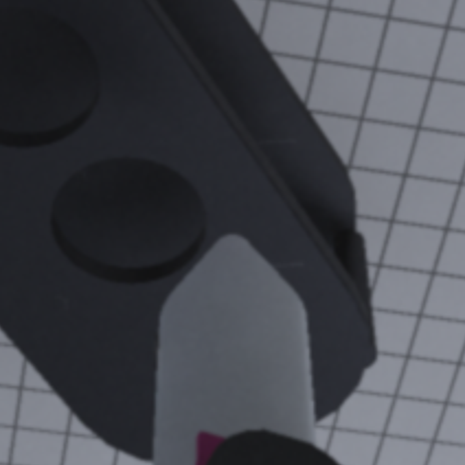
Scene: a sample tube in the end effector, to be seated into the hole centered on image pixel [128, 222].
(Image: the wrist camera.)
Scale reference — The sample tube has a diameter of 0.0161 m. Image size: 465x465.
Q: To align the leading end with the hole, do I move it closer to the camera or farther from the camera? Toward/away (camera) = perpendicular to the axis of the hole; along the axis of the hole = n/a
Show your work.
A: Leading end at [232, 248], hole at [128, 222]
Gap along the axis ≈ 16.7 mm
Pushed straight in, it lands at [232, 168]
Its miss has a component of 58.5 px closer to the camera
Scale that way ≈ 6.42 px/mm
Offset = 58.5 / 6.42 = 9.1 mm
=> farther

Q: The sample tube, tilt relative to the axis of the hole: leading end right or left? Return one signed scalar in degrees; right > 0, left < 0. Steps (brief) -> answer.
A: Leading end at [232, 248]
30 mm back along its center line: [234, 421]
If it were straight, that would be at [230, 429]
The difference has a component of 3.3 px right
At about 9.91 px/mm, that's 3.3 / 9.91 = 0.3 mm
Its back end leans asin(0.3 / 30) = 1° that way, so its leading end points left
=> -1

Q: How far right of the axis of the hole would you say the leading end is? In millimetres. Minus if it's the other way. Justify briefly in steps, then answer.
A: Leading end at [232, 248], hole at [128, 222]
Gap along the axis ≈ 16.7 mm
Pushed straight in, it lands at [232, 168]
Its miss has a component of 100.7 px right
Scale that way ≈ 7.86 px/mm
Offset = 100.7 / 7.86 = 12.8 mm
=> 12.8

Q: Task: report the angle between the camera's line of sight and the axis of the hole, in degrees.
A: 36

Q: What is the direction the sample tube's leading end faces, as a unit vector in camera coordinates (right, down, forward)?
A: [-0.05, -0.47, 0.88]
